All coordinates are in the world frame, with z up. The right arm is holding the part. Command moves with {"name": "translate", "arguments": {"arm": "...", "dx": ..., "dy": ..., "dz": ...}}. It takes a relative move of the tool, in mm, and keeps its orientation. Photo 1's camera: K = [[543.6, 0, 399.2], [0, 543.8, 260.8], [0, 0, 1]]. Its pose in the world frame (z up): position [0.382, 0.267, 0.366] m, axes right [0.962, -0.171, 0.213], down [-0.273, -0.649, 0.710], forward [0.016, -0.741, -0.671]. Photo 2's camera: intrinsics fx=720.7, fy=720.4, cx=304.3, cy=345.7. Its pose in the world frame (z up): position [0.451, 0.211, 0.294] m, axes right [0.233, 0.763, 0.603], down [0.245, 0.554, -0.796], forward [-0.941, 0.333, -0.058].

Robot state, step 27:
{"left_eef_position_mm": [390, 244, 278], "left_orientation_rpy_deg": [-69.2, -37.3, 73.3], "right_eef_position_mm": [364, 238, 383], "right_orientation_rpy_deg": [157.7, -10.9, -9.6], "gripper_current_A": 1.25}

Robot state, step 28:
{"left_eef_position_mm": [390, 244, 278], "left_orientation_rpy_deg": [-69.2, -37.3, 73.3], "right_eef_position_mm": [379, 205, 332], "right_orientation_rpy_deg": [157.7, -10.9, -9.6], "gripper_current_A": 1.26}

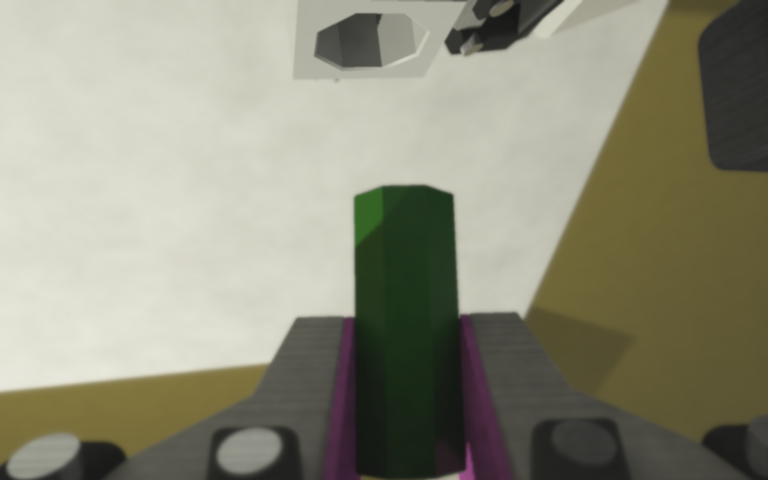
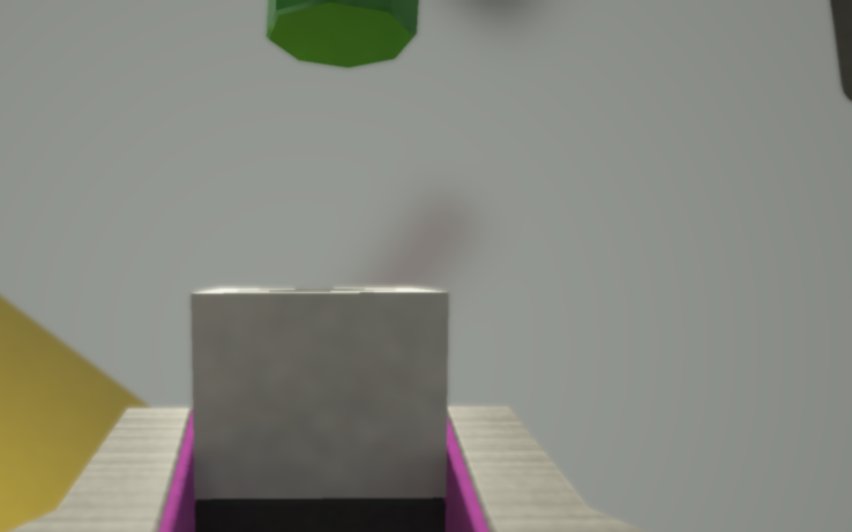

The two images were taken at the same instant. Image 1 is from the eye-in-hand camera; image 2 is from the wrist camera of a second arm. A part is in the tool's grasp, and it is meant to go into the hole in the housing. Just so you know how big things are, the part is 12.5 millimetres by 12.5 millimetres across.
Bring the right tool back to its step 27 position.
{"name": "translate", "arguments": {"arm": "right", "dx": -15, "dy": 33, "dz": 51}}
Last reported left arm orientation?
[-69.2, -37.3, 73.3]
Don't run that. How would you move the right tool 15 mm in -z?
{"name": "translate", "arguments": {"arm": "right", "dx": 0, "dy": 0, "dz": -15}}
